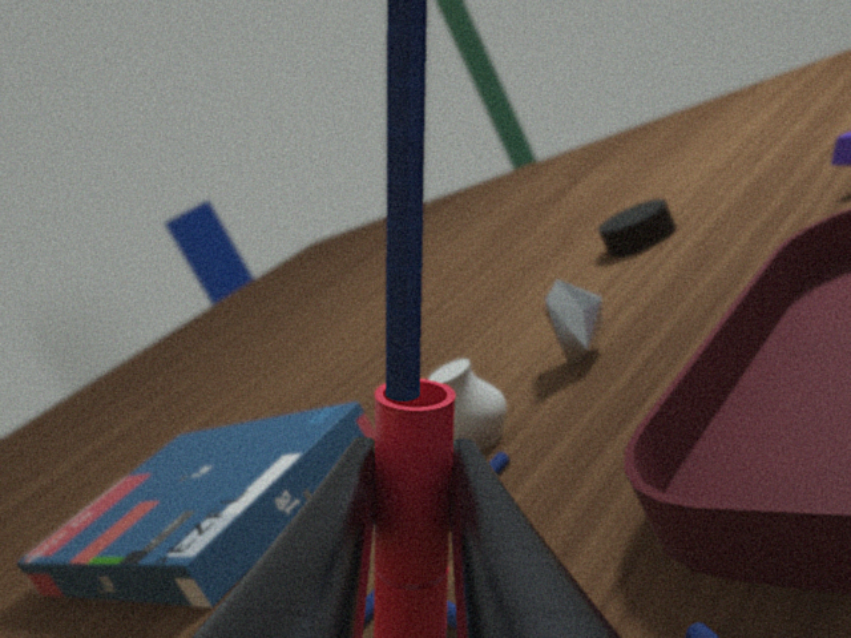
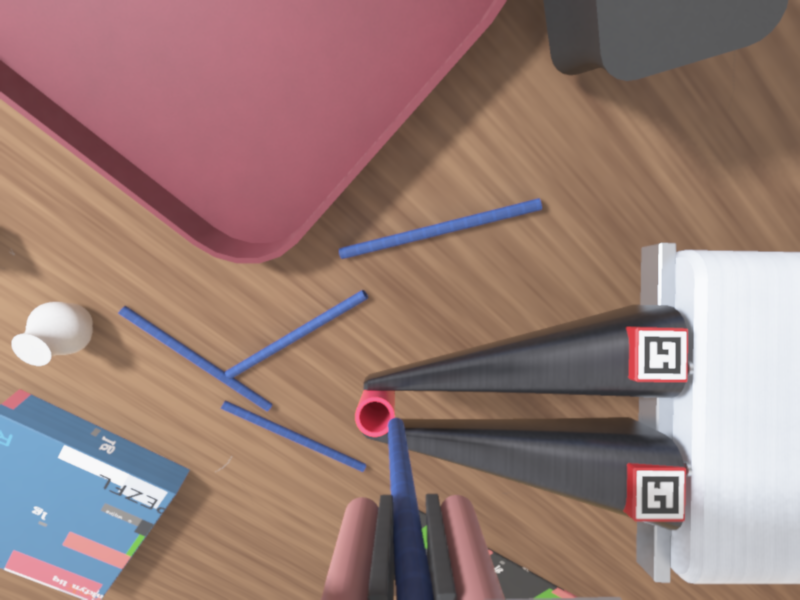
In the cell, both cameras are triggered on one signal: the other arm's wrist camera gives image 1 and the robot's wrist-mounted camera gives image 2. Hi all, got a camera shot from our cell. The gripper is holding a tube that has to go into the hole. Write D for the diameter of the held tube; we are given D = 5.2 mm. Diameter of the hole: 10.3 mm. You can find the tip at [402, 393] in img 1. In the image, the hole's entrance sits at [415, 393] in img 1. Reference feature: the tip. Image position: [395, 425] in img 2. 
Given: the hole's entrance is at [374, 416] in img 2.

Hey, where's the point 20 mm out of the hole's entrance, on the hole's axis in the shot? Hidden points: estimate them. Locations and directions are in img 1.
[417, 271]

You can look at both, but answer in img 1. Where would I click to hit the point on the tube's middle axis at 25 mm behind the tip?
[404, 230]

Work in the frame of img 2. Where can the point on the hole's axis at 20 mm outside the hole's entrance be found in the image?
[371, 435]

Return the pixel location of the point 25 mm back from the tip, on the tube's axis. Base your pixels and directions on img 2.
[398, 451]

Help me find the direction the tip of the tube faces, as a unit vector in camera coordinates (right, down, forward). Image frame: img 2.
[-0.04, 0.00, 1.00]

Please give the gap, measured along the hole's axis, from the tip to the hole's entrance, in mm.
2.9

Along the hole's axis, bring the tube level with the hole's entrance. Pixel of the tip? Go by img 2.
[395, 422]

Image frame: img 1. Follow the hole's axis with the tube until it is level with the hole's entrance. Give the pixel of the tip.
[402, 411]

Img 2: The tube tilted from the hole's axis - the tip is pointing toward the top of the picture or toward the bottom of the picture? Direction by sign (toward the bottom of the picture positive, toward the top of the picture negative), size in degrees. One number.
-0.2

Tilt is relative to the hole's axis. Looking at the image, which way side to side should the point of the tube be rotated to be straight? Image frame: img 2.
Right

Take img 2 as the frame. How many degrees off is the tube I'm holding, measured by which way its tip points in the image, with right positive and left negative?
-2.1°

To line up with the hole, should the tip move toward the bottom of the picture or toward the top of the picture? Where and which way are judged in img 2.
Up

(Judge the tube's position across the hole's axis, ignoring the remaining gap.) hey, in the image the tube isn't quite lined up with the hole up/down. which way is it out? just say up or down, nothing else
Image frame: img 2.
down

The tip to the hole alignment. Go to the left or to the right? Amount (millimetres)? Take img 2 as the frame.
6.8 mm left
